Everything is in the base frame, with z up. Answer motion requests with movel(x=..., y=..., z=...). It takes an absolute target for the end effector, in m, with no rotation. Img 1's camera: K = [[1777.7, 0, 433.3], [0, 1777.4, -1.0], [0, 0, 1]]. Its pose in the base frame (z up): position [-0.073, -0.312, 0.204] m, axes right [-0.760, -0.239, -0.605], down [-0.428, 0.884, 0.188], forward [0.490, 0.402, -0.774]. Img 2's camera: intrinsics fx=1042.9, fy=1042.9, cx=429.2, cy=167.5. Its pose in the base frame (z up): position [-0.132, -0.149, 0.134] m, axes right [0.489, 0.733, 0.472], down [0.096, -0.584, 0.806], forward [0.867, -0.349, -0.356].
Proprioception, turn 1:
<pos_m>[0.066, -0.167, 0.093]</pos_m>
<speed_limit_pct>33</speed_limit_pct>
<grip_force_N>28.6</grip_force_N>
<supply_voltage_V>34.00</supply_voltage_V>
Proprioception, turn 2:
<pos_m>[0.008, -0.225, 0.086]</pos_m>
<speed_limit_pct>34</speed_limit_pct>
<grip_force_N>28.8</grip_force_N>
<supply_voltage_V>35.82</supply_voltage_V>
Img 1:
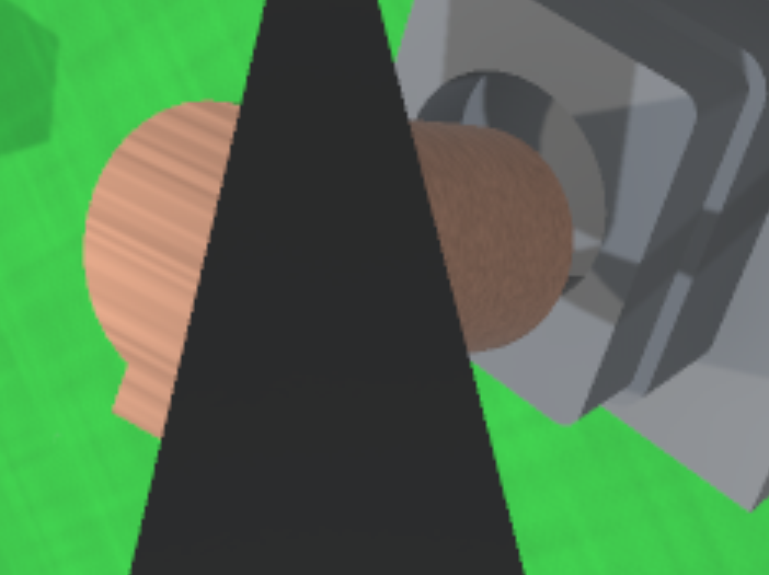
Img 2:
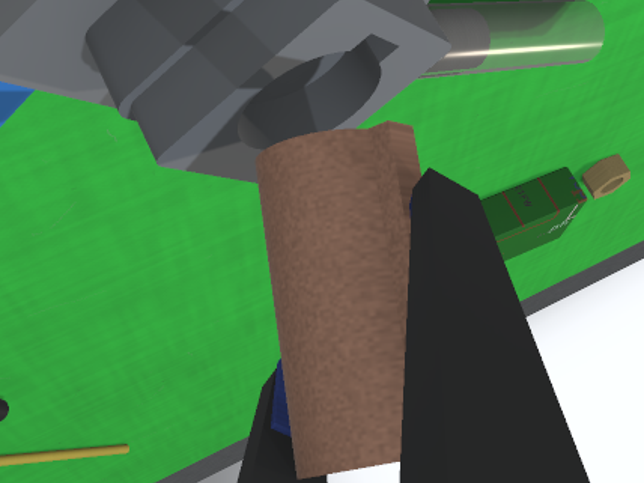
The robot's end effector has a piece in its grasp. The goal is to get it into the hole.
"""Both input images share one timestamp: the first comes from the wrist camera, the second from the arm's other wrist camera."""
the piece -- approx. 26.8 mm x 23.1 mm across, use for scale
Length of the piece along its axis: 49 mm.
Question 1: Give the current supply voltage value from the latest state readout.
35.82 V
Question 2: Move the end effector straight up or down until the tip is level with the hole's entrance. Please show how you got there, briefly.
Now at [0.008, -0.225, 0.086]
Move by [0.000, 0.000, -0.011]
x: 0.008 + 0.000 = 0.008
y: -0.225 + 0.000 = -0.225
z: 0.086 - 0.011 = 0.075
=> movel(x=0.008, y=-0.225, z=0.075)
